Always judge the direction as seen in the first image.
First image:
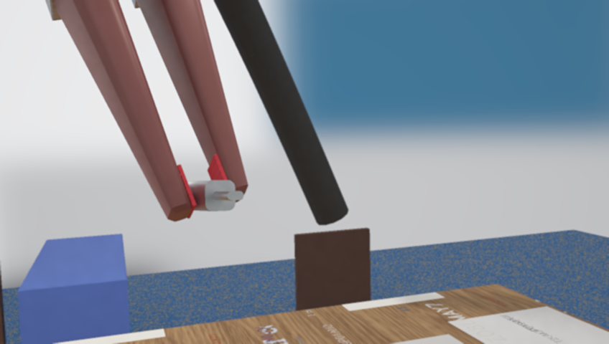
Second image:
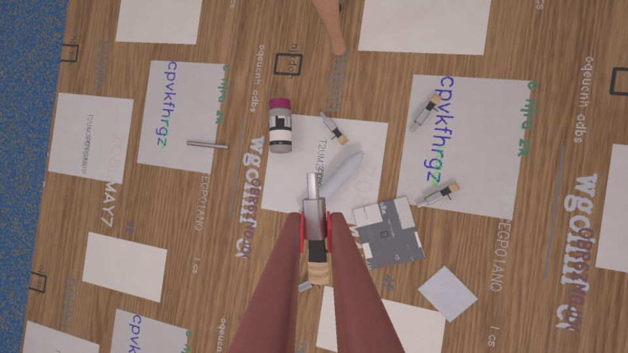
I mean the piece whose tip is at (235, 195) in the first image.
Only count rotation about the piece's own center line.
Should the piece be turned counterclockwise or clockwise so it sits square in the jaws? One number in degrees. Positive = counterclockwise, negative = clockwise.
15
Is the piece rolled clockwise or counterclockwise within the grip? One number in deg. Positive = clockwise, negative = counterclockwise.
15
